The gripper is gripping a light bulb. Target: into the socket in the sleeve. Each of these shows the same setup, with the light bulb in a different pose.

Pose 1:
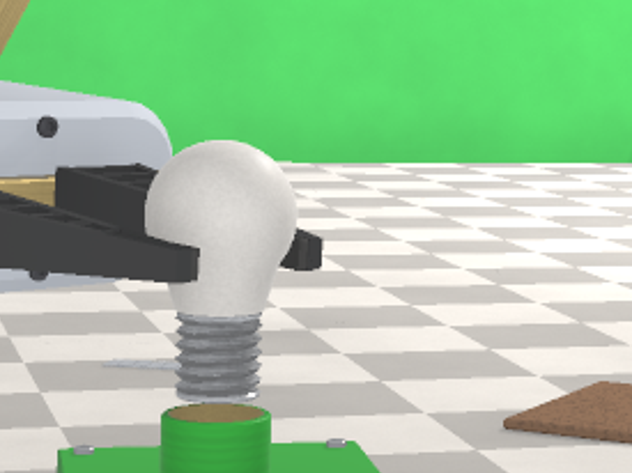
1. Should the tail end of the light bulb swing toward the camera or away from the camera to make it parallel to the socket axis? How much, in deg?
0°

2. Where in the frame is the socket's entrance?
(216, 413)

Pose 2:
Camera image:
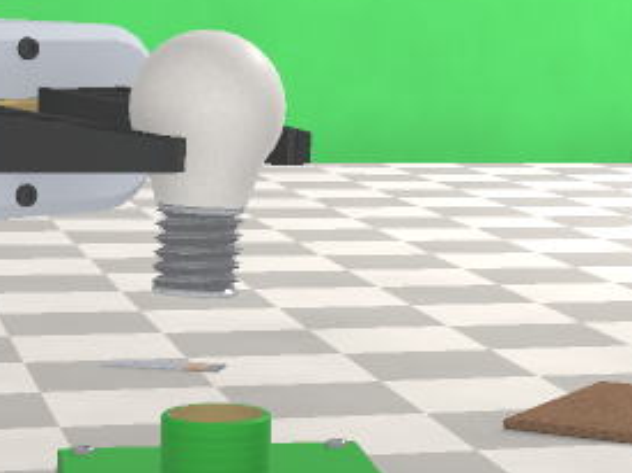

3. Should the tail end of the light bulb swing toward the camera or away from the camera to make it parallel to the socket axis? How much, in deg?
2° toward

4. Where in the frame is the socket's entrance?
(216, 413)

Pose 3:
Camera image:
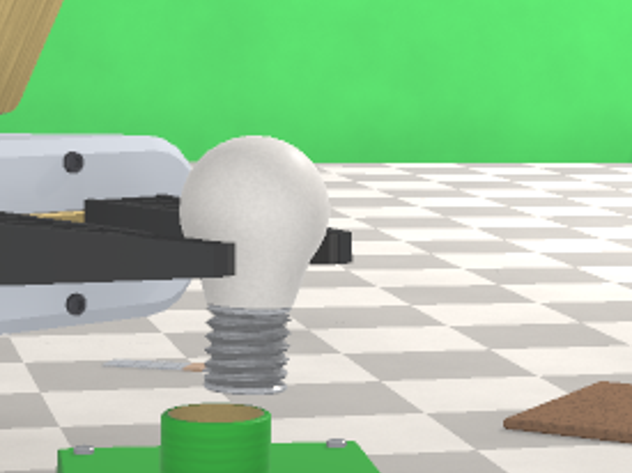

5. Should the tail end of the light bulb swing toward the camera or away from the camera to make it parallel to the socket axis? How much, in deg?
2° toward

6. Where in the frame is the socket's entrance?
(216, 413)

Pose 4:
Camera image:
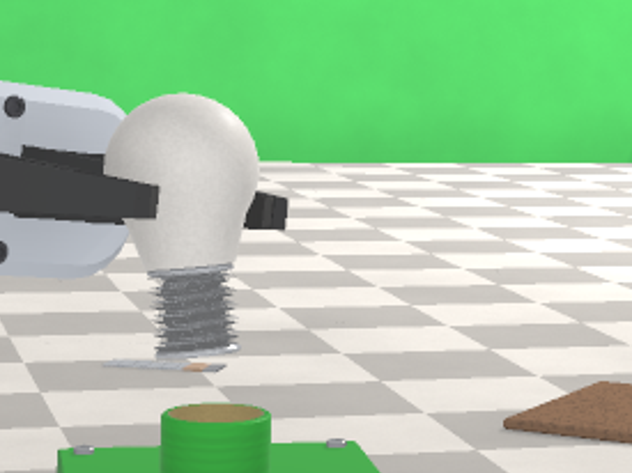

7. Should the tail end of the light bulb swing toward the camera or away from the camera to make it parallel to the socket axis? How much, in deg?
6° toward

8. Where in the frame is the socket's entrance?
(216, 413)
